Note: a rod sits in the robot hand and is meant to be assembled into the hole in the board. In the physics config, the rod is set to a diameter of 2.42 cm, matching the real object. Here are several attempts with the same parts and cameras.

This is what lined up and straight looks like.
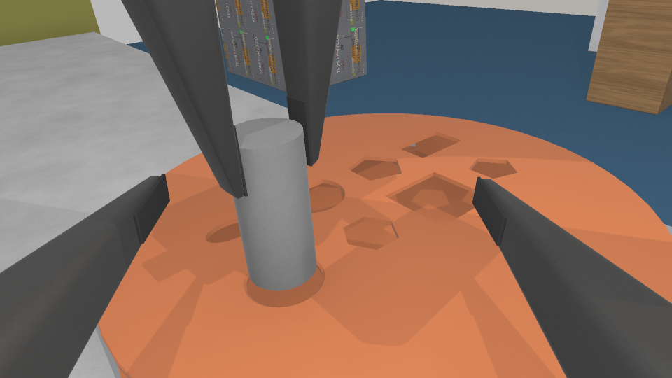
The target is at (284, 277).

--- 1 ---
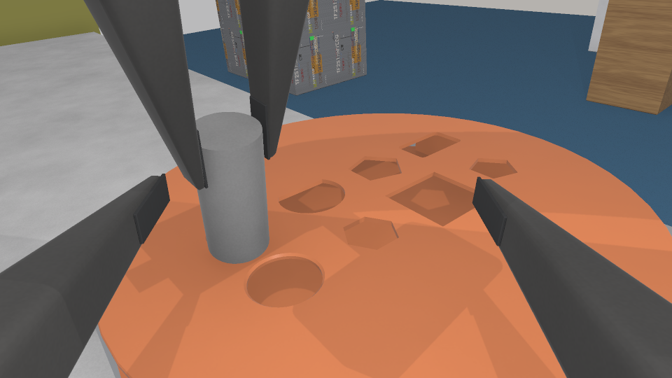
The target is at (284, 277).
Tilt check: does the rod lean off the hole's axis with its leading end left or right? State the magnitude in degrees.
left, 4°

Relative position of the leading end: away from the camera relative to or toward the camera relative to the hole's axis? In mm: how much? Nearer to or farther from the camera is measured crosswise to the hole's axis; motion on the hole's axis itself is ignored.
away, 25.2 mm

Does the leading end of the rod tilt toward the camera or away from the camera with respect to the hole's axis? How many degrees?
away, 10°

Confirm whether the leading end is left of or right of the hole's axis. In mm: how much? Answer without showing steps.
left, 14.3 mm
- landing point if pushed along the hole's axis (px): (239, 245)
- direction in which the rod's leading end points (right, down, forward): [-0.05, 0.78, 0.63]

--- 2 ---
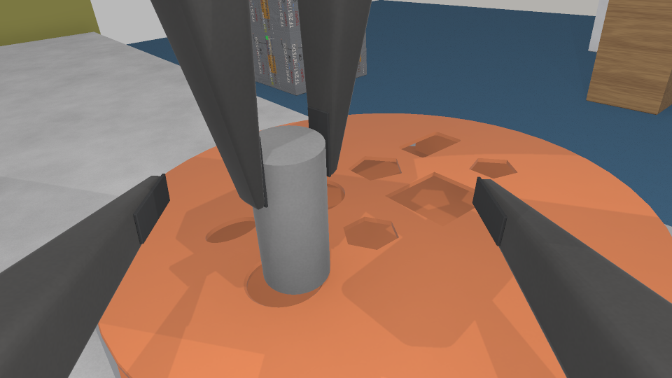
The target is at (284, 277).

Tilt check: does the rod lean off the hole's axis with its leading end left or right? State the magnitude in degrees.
left, 1°

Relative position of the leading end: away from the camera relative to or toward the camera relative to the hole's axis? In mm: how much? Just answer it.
away, 1.1 mm

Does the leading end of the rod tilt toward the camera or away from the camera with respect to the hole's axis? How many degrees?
away, 6°

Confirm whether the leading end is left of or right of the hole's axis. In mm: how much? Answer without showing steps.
right, 4.8 mm
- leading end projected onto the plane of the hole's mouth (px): (297, 273)
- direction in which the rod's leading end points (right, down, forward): [0.02, 0.82, 0.57]

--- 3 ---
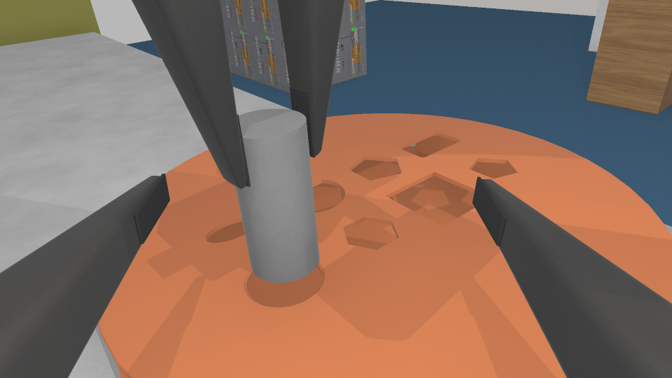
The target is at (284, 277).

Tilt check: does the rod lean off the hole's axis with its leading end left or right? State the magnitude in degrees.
0°

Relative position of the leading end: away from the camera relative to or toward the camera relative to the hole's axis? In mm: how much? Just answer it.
away, 0.4 mm

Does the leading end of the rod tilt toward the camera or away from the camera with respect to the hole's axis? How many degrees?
0°

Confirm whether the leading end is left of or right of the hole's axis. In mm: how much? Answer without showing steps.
right, 1.3 mm
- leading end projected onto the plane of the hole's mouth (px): (287, 276)
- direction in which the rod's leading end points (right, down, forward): [0.06, 0.87, 0.49]

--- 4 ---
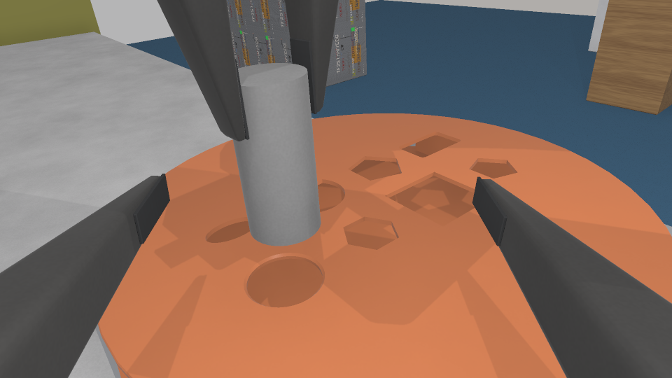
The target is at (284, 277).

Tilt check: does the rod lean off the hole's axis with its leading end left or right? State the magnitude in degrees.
0°

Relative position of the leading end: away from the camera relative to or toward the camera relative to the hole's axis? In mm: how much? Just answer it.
away, 1.5 mm

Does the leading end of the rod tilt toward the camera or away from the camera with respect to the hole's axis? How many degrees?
0°

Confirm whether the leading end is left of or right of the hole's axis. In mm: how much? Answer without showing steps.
right, 3.0 mm
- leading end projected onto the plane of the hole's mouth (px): (292, 274)
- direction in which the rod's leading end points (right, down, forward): [0.06, 0.87, 0.49]

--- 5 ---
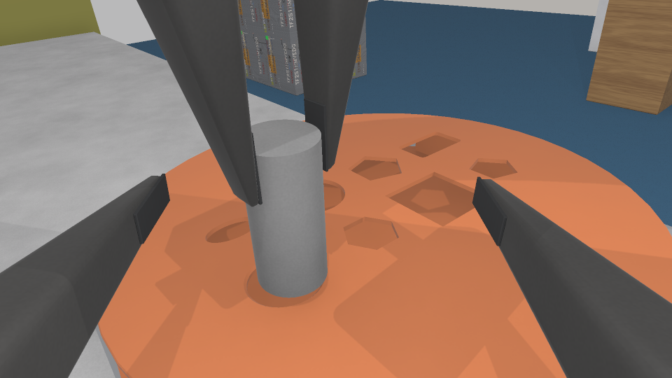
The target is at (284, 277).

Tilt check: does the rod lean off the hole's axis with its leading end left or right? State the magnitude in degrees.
left, 1°

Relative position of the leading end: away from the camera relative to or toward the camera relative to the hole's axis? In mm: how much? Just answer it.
toward, 4.7 mm

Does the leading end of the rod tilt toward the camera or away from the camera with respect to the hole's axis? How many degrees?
away, 3°

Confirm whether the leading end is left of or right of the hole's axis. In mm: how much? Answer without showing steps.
right, 3.2 mm
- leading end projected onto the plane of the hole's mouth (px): (294, 285)
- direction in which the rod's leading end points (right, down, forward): [0.02, 0.84, 0.54]
